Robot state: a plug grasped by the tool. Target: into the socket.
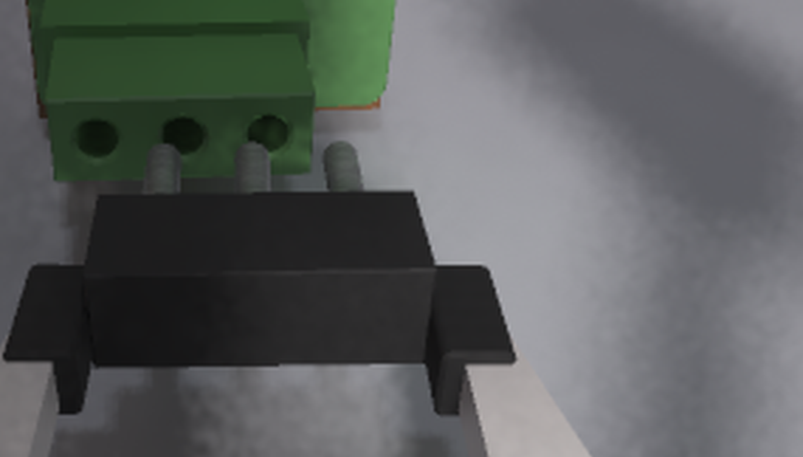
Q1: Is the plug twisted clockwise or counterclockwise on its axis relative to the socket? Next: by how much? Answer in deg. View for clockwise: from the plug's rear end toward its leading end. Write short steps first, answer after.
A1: Across its leading end, its midline runs from (148, 159) to (355, 156)
Matched to the socket, that would run from (148, 157) to (355, 158)
So it's rolled about 1° counterclockwise
Answer: Counterclockwise, 1°

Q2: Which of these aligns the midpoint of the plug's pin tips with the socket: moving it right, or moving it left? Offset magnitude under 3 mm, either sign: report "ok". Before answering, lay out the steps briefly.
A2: Leading end at (252, 157), socket at (183, 139)
Gap along the axis ≈ 5.4 mm
Pushed straight in, it lands at (248, 139)
Its miss has a component of 64.7 px right
Scale that way ≈ 7.12 px/mm
Offset = 64.7 / 7.12 = 9.1 mm
Answer: Left

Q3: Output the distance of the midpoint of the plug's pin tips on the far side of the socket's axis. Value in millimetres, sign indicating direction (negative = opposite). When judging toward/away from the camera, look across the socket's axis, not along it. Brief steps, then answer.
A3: Leading end at (252, 157), socket at (183, 139)
Gap along the axis ≈ 5.4 mm
Pushed straight in, it lands at (248, 139)
Its miss has a component of 9.0 px to the far side
Scale that way ≈ 6.36 px/mm
Offset = 9.0 / 6.36 = 1.4 mm
Answer: 1.4

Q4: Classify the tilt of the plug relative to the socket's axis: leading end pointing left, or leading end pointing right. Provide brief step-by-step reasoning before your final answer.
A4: Leading end at (252, 157)
30 mm back along its center line: (258, 286)
If it were straight, that would be at (276, 286)
The difference has a component of 18.6 px left
At about 8.84 px/mm, that's 18.6 / 8.84 = 2.1 mm
Its rear end leans asin(2.1 / 30) = 4° that way, so its leading end points right
Answer: Right
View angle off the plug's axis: 29°
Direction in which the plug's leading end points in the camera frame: [-0.01, -0.59, 0.81]
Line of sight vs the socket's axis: 28°
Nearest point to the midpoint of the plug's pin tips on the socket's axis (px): (184, 157)
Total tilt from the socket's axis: 4°
